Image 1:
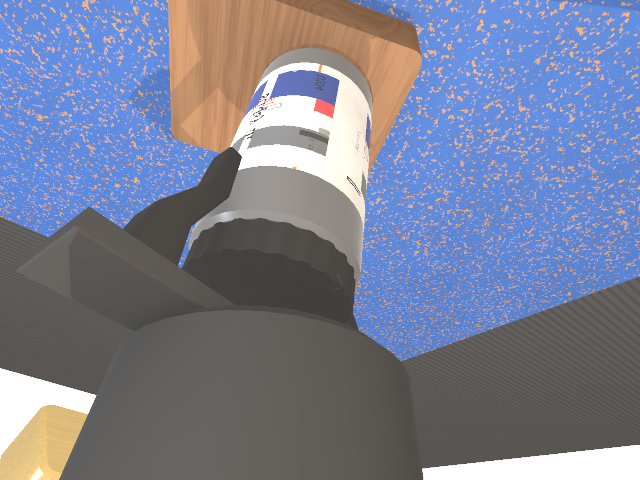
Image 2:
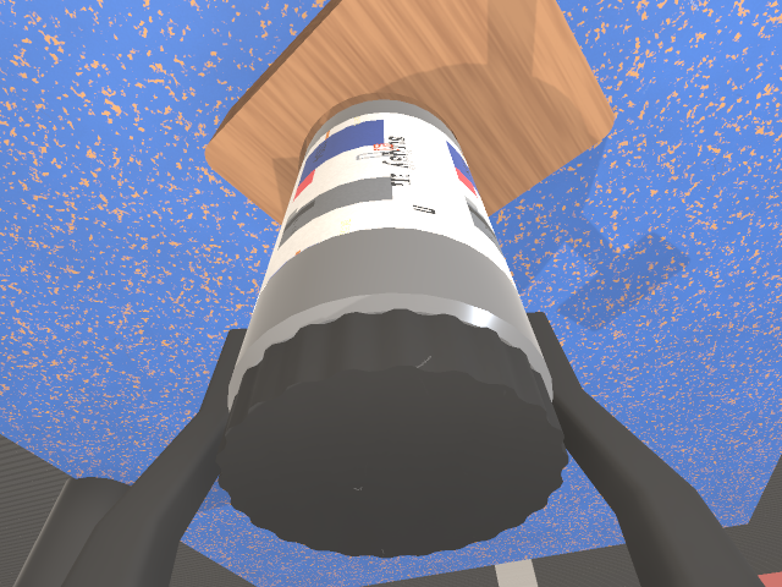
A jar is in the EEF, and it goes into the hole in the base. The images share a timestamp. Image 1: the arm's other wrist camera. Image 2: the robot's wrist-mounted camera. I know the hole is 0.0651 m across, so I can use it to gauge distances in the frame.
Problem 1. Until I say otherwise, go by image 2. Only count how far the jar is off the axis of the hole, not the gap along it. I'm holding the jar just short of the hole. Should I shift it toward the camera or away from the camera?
I should shift it toward the camera.
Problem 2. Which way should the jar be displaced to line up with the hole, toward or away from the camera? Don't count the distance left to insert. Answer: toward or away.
toward
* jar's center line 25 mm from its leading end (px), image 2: (385, 214)
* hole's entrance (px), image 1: (315, 104)
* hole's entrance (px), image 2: (381, 178)
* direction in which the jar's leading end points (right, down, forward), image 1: [0.13, -0.78, 0.62]
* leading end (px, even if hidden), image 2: (384, 183)
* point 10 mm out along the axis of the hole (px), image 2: (382, 190)
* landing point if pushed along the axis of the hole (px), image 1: (315, 102)
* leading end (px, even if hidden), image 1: (314, 105)
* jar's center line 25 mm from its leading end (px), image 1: (308, 131)
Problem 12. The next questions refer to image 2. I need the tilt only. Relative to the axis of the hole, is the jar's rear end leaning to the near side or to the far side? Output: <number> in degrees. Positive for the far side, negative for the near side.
-3
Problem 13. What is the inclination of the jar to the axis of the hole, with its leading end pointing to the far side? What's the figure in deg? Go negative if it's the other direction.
3
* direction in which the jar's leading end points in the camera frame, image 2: [-0.02, -0.62, 0.79]
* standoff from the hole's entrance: 3.0 mm
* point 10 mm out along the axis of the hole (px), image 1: (313, 114)
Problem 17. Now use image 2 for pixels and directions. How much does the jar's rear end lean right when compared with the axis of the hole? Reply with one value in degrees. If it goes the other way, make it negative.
-1
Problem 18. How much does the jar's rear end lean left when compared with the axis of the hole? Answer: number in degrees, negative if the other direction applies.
1
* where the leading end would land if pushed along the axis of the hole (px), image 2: (384, 180)
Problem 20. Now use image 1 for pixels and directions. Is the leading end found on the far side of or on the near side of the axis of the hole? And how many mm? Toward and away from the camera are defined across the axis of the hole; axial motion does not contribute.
1.4 mm to the near side
